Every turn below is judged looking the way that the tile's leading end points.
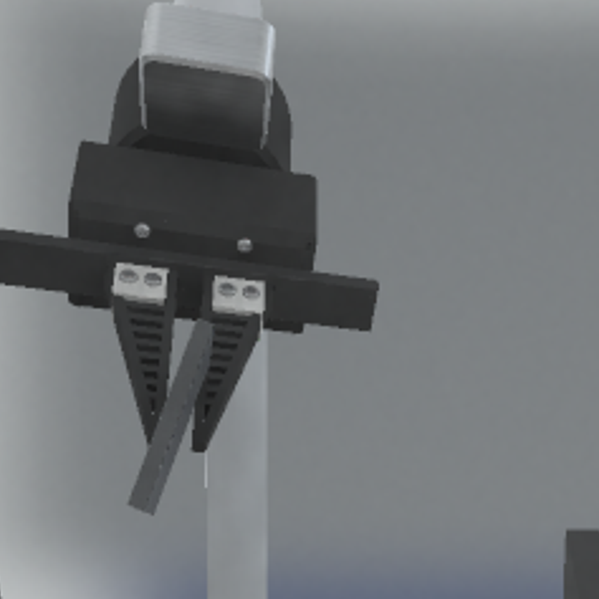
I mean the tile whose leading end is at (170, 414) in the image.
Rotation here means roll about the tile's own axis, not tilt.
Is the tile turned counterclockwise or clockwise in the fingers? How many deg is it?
Counterclockwise, 16°
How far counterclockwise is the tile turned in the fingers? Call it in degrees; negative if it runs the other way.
16
